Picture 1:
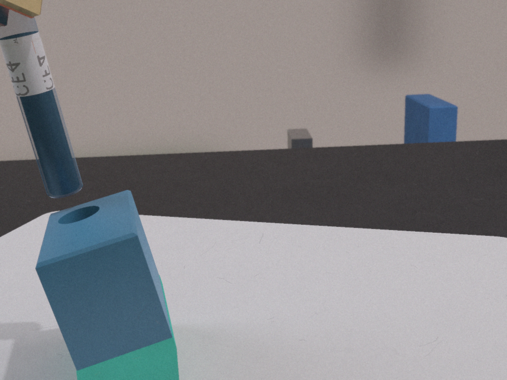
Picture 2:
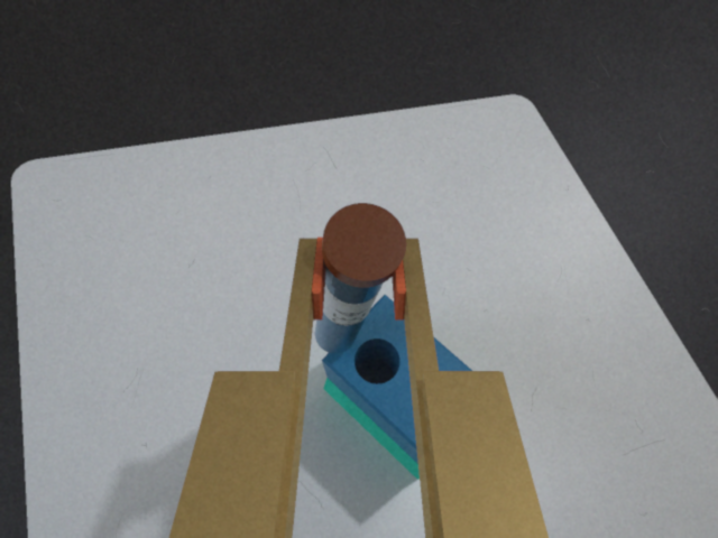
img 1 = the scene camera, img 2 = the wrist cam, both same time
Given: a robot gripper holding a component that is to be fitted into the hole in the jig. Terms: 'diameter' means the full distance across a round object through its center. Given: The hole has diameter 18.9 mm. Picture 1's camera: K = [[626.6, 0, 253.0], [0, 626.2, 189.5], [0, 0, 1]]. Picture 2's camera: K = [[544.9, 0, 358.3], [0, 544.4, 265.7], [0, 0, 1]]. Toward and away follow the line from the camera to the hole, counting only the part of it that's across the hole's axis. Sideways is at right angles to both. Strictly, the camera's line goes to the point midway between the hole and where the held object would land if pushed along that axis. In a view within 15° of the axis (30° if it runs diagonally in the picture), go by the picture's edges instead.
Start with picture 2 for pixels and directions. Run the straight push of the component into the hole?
Not yet. Tilt the component's back end 6 deg left, pivoting on its leading end. Move the component 17 mm right and 10 mm down in the image. Then push it straight in.

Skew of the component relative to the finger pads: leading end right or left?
left
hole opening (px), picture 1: [78, 214]
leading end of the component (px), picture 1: [65, 191]
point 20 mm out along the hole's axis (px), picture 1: [63, 173]
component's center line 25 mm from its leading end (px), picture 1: [50, 141]
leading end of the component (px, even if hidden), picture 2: [335, 333]
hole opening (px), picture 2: [377, 361]
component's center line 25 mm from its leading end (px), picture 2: [340, 318]
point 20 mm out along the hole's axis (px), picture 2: [378, 351]
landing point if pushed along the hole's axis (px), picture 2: [336, 337]
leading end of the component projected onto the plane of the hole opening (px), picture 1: [71, 205]

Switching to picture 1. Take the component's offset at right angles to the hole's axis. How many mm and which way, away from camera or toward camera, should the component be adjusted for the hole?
19 mm toward the camera.

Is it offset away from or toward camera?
Away
